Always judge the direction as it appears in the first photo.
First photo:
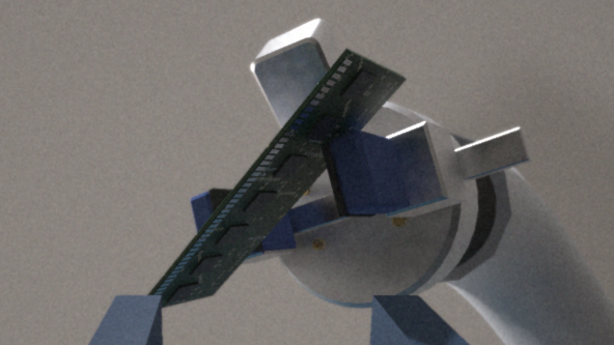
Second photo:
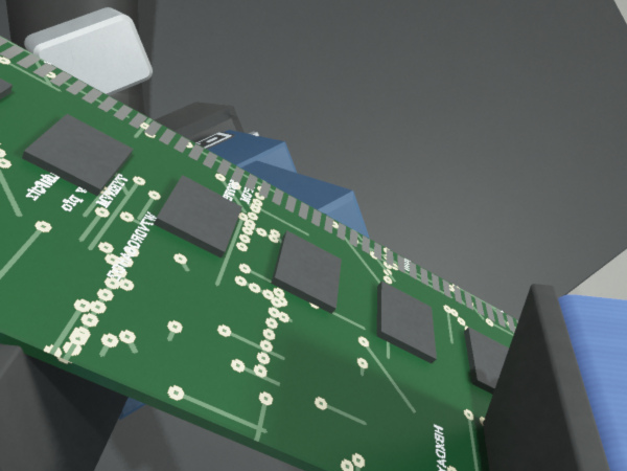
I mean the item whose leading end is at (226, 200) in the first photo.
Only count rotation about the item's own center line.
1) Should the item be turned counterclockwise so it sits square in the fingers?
no
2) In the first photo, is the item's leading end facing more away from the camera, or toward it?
toward
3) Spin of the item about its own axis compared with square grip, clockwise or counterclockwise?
counterclockwise
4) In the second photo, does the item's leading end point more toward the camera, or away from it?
away
